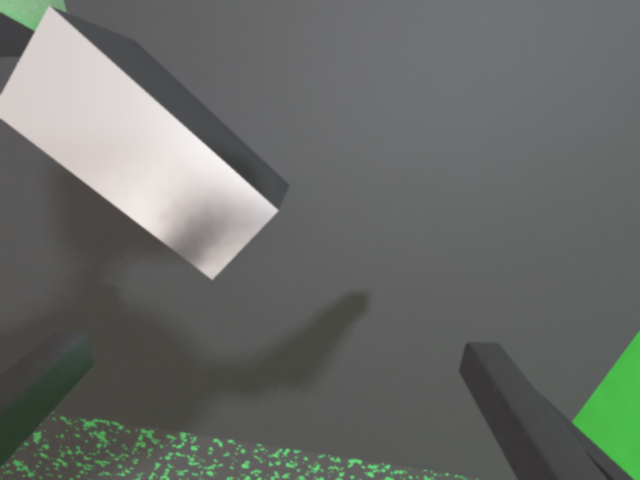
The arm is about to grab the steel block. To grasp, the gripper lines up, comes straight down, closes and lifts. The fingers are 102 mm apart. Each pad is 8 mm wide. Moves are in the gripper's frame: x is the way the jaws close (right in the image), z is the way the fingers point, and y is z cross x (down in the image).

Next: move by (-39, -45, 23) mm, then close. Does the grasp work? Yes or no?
No
